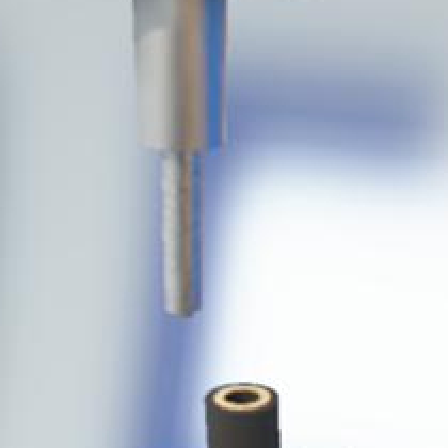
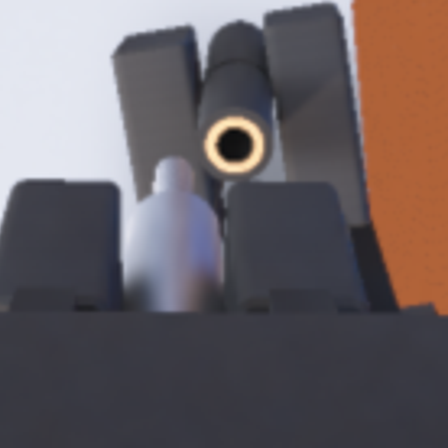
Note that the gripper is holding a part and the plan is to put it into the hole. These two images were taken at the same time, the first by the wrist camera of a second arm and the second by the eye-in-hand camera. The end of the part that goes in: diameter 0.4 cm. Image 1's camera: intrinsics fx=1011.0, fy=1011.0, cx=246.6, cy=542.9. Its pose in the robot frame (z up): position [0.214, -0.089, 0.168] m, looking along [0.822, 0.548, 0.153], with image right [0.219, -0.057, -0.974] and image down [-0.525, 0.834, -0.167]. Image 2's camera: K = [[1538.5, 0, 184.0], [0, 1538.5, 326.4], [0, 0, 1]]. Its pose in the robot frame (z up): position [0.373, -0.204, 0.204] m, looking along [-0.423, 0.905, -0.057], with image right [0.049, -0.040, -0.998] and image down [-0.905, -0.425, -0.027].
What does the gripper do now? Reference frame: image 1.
Tilt the part's tail end 3 degrees to the left, pivoting on its tip. Shift the part 6.2 mm to the right and 1.4 mm toward the viewer. Then slide it straight in.
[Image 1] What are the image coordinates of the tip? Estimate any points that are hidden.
(183, 313)
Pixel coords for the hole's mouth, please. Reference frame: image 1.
(242, 397)
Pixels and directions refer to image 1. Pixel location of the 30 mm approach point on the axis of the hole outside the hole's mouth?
(233, 117)
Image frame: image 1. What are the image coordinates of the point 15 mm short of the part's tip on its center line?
(181, 172)
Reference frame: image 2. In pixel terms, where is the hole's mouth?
(234, 145)
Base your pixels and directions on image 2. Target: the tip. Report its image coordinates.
(174, 172)
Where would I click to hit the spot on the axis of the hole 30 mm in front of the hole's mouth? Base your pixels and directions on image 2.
(229, 244)
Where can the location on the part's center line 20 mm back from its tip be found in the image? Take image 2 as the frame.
(173, 241)
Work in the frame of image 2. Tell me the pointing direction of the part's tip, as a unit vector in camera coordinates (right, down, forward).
[0.00, -0.42, 0.91]
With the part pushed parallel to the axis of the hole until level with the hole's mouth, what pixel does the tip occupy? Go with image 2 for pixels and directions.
(178, 144)
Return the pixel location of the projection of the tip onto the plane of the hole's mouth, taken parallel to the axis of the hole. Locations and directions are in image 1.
(188, 394)
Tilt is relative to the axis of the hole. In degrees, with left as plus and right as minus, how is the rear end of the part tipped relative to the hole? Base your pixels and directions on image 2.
-3°
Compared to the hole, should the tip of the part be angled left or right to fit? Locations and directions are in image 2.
Right.
